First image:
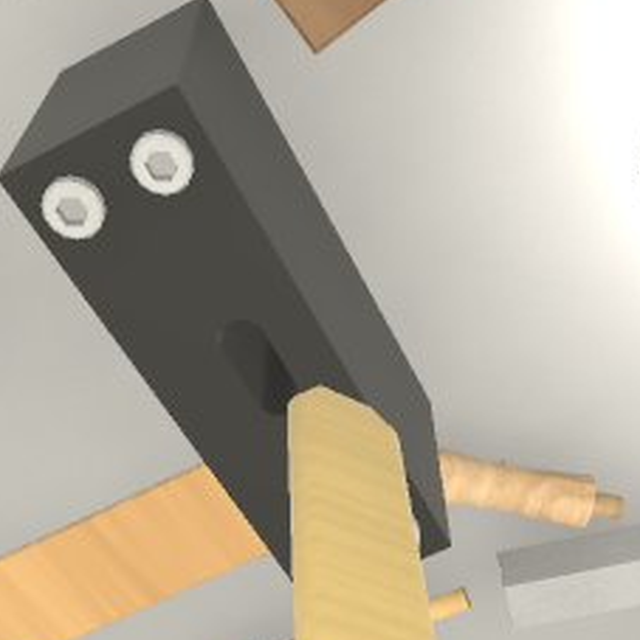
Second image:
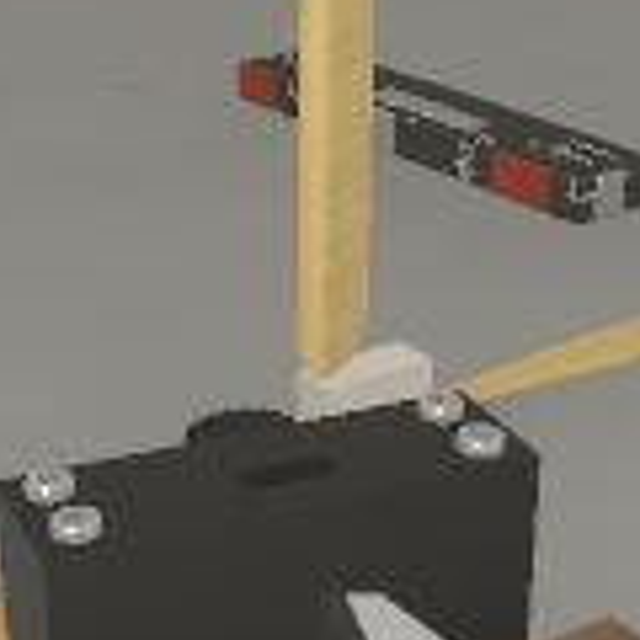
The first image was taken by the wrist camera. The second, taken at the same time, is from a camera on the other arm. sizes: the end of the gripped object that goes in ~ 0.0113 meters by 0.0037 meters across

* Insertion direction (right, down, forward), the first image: [-0.10, -0.63, 0.77]
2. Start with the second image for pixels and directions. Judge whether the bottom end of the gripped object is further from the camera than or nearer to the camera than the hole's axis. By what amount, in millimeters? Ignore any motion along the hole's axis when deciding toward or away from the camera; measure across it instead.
Nearer, 9.0 mm
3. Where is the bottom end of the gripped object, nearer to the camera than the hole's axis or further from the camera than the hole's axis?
Nearer
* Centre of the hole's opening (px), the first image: [260, 368]
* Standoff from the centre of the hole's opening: 17.5 mm
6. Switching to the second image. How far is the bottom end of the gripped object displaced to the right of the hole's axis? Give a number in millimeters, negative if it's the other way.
4.9
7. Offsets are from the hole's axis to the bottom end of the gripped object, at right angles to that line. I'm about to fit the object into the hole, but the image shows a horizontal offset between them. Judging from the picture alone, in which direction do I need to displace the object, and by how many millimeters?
Left, 4.9 mm.
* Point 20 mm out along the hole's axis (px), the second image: [286, 313]
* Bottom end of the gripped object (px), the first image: [341, 406]
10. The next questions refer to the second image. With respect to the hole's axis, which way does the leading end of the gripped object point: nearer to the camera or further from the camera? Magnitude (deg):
Further, 2°
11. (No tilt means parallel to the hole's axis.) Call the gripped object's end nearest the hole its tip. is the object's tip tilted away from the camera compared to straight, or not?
yes
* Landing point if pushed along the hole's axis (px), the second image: [330, 508]
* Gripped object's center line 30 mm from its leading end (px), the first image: [362, 594]
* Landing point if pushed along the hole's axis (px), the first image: [339, 324]
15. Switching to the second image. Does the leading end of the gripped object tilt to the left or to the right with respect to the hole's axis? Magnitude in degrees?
Left, 1°
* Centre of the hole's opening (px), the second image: [288, 472]
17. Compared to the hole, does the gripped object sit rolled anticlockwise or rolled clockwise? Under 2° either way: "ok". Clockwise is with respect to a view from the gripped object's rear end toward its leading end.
Anticlockwise
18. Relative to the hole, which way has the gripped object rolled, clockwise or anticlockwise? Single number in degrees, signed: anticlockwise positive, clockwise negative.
35
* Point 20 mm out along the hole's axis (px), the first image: [252, 467]
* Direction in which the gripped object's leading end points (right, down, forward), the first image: [-0.14, -0.61, 0.78]
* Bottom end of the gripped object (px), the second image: [331, 366]
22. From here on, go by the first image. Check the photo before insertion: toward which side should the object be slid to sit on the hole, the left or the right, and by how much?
The left, 8.3 mm
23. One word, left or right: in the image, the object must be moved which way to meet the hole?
left
